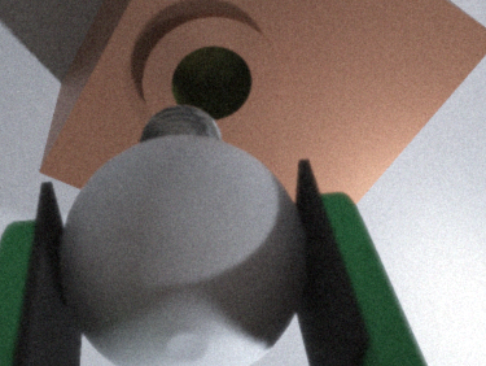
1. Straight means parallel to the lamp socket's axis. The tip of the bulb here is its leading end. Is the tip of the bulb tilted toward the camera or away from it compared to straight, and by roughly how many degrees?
Away from the camera, 3°
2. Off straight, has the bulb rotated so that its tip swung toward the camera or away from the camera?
Away from the camera
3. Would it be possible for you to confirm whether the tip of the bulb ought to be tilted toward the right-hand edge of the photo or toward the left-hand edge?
It ought to be tilted toward the left-hand edge.
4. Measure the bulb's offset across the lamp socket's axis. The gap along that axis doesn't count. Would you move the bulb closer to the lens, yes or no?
Yes
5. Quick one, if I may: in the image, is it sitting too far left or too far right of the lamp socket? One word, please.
left
